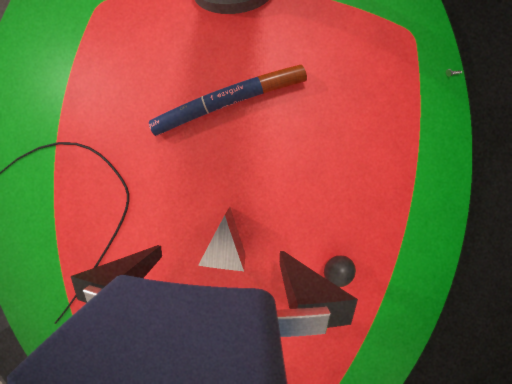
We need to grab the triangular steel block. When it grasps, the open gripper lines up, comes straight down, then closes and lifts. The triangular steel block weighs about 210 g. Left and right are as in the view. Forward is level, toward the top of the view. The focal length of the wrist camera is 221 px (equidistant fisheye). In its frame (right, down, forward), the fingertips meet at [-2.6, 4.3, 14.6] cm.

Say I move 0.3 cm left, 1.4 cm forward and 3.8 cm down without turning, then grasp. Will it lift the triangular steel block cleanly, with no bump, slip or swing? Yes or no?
Yes
